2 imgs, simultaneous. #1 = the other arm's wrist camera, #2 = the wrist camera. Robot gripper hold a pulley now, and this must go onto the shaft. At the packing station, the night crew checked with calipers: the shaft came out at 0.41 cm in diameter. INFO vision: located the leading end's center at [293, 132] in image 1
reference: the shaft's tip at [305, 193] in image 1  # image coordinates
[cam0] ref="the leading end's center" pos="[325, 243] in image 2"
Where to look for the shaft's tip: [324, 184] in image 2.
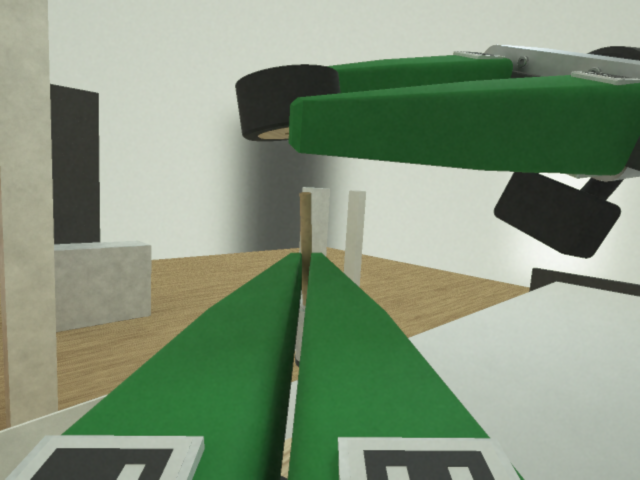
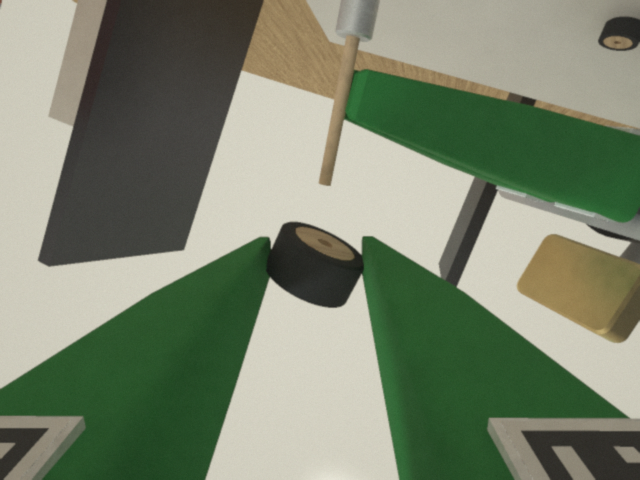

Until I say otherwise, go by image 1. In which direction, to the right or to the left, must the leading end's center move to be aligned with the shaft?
right
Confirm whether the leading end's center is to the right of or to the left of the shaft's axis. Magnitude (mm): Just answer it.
left, 3 mm
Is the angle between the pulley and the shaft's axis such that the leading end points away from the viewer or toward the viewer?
toward
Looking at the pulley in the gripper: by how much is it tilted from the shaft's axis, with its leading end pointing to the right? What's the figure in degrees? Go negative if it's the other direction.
6
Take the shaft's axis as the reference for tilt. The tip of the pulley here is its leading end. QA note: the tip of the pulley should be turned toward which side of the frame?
Left
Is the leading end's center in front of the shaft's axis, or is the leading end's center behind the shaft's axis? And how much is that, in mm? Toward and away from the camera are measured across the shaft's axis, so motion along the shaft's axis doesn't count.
in front, 6 mm
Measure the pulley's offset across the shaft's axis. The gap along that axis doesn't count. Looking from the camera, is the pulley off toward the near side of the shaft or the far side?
Near side
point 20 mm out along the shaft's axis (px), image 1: [304, 134]
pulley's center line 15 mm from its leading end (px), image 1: [287, 84]
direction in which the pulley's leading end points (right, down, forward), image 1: [0.12, 0.99, 0.12]
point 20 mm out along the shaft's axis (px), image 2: [313, 242]
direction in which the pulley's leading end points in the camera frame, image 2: [0.42, -0.86, -0.29]
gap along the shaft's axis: 21 mm
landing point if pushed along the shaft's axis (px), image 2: [337, 184]
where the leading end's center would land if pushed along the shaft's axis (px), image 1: [295, 197]
